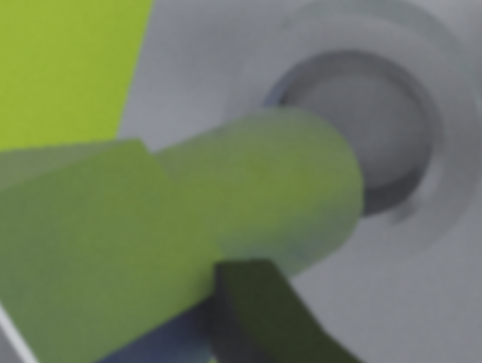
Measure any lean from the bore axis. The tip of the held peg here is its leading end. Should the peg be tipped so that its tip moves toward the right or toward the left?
Its tip should move toward the left.
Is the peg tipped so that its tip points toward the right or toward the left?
Its tip points toward the right.
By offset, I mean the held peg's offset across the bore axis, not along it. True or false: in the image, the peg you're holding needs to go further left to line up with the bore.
False
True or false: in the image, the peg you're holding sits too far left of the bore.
True
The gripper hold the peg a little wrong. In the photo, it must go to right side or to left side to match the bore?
Right side
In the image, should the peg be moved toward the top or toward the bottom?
Top
